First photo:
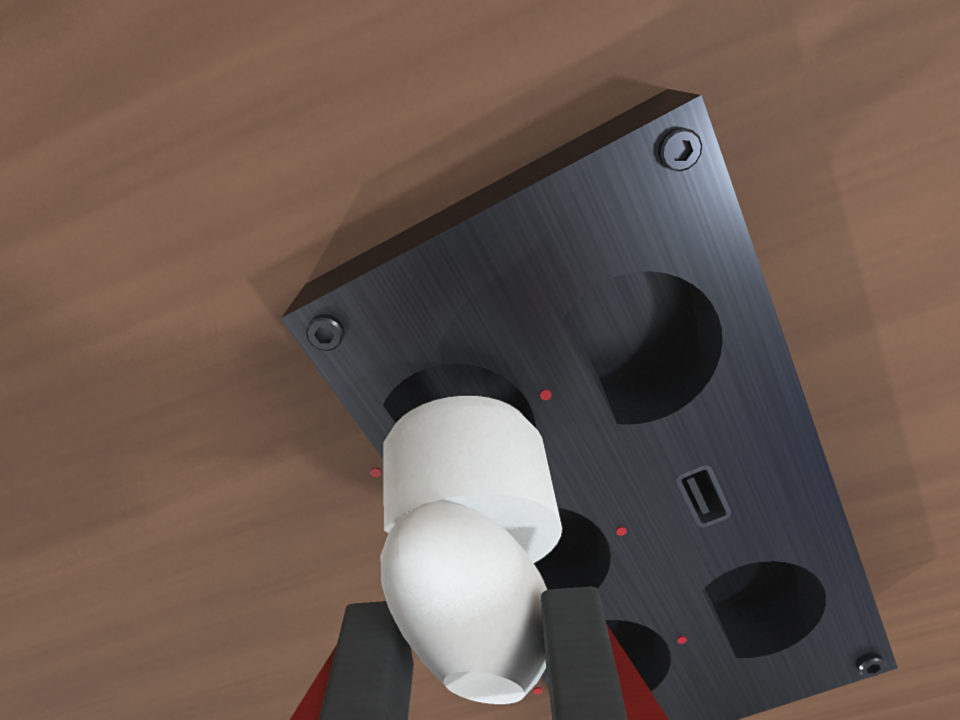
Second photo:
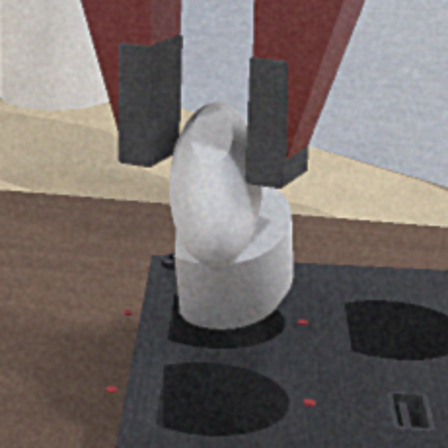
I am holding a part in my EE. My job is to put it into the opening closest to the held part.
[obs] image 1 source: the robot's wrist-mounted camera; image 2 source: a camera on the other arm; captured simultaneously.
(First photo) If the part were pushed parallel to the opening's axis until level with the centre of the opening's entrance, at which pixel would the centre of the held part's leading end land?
[460, 421]

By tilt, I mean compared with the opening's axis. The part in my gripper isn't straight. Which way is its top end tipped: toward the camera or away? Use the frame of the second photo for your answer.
Toward the camera.

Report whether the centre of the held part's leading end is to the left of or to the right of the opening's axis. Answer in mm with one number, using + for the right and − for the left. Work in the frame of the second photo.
1.9

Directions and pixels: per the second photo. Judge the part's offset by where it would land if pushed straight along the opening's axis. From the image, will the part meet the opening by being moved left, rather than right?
Yes

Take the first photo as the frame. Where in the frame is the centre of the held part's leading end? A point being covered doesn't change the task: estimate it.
[459, 441]

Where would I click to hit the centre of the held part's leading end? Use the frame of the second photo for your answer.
[223, 286]

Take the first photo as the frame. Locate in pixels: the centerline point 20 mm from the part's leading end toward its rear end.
[471, 549]

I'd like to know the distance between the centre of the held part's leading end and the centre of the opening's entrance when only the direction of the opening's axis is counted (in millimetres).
6.3

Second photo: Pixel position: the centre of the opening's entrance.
[212, 318]

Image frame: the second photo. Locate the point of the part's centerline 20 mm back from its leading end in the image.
[218, 212]

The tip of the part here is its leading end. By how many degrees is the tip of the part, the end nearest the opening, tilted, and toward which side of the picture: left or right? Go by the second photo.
5° to the right

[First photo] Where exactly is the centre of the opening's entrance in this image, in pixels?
[456, 434]

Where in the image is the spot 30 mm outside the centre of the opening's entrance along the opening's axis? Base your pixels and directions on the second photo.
[217, 179]

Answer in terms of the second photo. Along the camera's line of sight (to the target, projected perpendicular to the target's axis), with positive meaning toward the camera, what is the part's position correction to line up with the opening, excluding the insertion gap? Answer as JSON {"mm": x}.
{"mm": 2.2}

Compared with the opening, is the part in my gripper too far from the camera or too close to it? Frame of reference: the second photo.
It's too far from the camera.

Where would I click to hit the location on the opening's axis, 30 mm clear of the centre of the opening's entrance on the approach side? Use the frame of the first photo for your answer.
[451, 552]

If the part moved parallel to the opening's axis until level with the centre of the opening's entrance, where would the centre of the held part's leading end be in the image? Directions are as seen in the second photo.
[222, 314]

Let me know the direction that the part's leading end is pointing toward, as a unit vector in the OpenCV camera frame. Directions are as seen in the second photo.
[0.15, 0.79, 0.60]
